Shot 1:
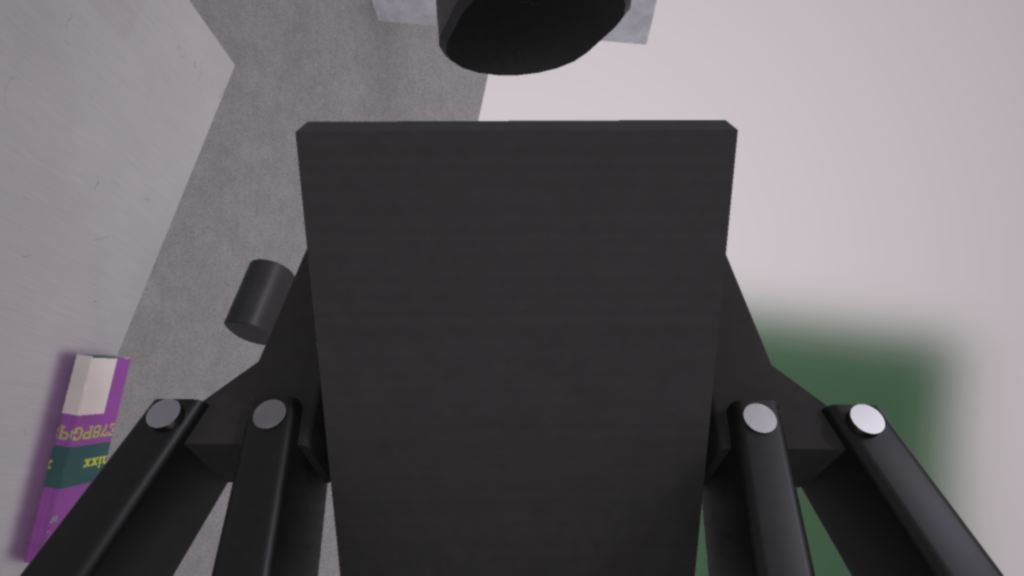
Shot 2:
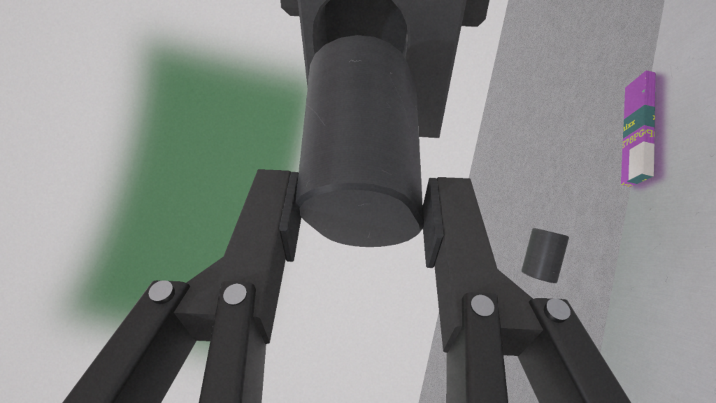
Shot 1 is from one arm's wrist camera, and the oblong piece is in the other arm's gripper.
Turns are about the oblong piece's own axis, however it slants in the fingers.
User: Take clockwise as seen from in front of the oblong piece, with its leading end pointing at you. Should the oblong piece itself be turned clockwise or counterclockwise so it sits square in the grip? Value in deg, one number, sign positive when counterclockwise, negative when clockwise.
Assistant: 21.4
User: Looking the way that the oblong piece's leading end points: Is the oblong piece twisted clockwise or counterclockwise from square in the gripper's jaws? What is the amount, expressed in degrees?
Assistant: Counterclockwise, 21.4 deg
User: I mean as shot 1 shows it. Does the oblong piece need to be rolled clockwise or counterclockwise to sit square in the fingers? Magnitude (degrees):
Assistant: Counterclockwise, 21.4 deg
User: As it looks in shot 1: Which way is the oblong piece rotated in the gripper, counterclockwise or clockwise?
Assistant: Clockwise
